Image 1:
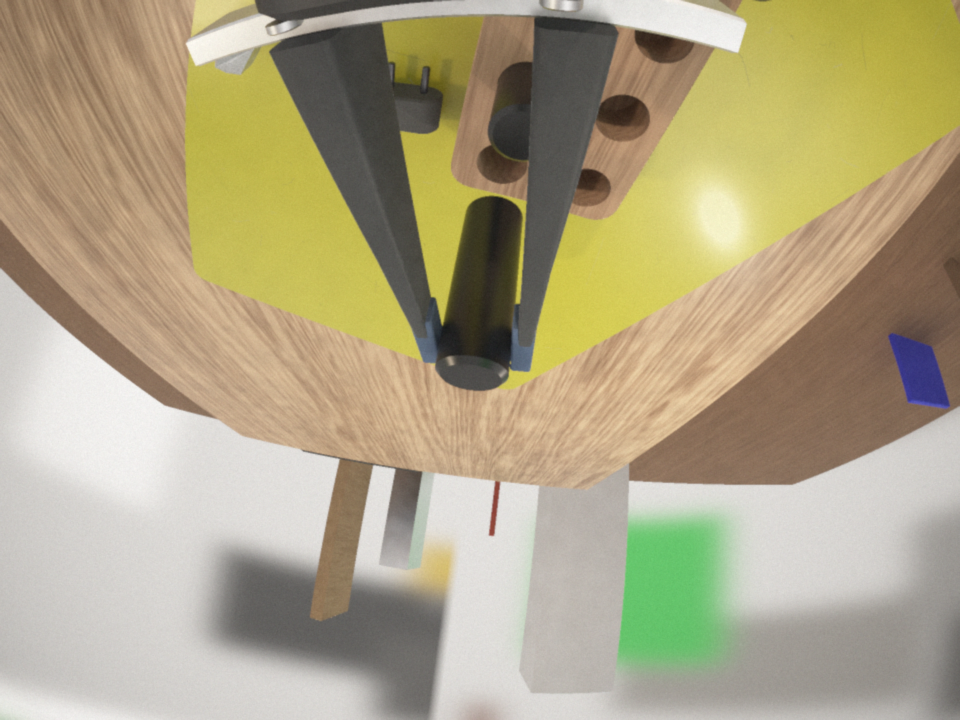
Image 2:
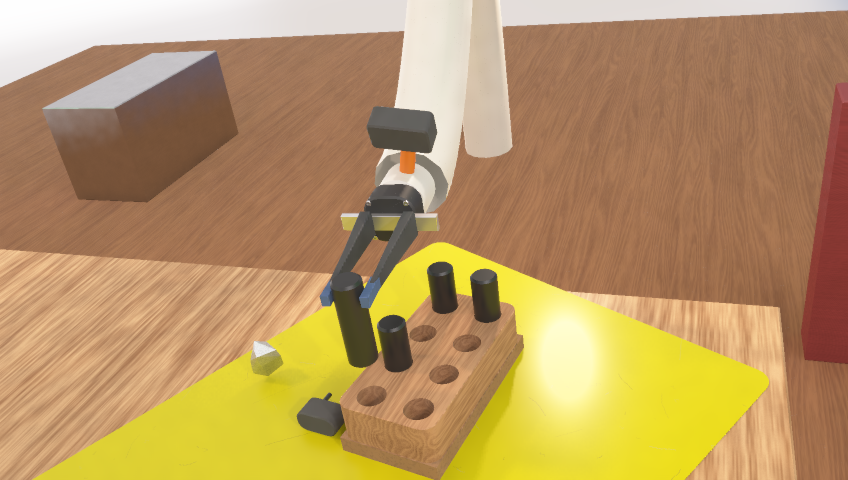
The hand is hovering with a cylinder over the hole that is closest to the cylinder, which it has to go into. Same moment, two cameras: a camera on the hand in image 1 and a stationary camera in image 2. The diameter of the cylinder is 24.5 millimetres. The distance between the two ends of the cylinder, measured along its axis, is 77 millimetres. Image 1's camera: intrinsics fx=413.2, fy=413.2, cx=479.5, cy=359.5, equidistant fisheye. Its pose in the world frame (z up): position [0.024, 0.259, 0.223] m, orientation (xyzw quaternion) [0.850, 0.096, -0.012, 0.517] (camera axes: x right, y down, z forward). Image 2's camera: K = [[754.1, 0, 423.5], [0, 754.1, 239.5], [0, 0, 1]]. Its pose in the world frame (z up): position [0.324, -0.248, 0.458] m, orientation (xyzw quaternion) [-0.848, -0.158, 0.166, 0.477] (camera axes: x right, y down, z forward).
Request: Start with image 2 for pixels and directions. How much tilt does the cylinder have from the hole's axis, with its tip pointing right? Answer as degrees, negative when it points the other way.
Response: 0.5

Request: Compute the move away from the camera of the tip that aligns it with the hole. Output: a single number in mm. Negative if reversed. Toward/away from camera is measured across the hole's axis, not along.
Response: 0.0

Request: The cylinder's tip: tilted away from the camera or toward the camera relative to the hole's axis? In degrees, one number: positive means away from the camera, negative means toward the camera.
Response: 1.0

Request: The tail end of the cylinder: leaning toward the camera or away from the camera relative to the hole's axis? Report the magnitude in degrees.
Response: 1.0° toward
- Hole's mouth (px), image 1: (501, 164)
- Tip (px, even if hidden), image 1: (494, 214)
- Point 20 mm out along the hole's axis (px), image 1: (498, 188)
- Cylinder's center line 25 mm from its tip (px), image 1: (488, 257)
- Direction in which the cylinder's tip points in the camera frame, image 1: [0.12, -0.89, 0.45]
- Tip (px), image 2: (363, 359)
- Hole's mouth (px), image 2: (371, 395)
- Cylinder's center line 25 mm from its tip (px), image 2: (358, 334)
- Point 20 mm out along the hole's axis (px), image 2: (367, 377)
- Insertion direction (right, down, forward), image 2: [0.13, 0.86, 0.49]
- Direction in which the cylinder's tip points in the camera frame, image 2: [0.14, 0.85, 0.51]
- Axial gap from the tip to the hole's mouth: 38.2 mm
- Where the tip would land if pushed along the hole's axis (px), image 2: (371, 395)
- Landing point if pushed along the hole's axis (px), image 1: (502, 164)
